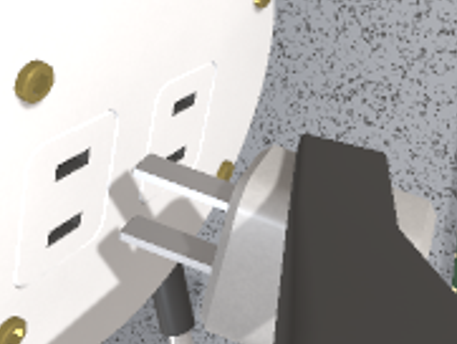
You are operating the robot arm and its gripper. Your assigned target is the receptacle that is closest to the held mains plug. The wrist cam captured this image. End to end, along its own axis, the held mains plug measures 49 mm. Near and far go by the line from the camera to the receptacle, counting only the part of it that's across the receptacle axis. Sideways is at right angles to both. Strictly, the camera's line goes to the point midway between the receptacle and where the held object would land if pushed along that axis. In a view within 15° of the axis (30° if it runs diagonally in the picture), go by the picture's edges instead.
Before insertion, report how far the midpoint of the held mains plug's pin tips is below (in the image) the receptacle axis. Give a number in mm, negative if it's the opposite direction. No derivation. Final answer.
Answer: -4.9
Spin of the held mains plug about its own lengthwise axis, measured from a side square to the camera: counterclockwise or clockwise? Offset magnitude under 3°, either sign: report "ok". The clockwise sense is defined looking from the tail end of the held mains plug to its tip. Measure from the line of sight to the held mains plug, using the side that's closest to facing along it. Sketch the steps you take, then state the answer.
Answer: Across its tip, its midline runs from (125,229) to (140,159)
Square to the camera, that would run from (115,235) to (149,156)
So it's rolled about 34° counterclockwise
=> Counterclockwise
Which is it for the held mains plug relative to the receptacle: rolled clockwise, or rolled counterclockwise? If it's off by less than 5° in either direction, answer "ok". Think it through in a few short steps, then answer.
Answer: Across its tip, its midline runs from (125,229) to (140,159)
Matched to the receptacle, that would run from (126,228) to (140,160)
So it's rolled about 2° clockwise
=> ok
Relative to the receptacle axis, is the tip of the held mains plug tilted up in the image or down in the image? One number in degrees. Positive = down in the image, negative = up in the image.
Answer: 5
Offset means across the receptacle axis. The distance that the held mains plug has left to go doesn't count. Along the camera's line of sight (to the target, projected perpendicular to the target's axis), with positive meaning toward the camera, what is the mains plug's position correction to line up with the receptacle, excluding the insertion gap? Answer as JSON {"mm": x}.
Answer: {"mm": 5.6}
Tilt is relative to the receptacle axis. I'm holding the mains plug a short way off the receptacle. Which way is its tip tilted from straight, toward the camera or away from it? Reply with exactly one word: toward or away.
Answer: toward
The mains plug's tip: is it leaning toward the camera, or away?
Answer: toward
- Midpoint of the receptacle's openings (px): (68,197)
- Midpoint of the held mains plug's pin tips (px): (133,195)
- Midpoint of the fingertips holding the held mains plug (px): (315,241)
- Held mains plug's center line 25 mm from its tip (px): (269,246)
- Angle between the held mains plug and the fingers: 78°
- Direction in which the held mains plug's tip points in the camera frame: [-0.94, -0.33, 0.09]
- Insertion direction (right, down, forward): [-0.90, -0.36, 0.26]
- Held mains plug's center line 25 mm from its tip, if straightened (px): (260,256)
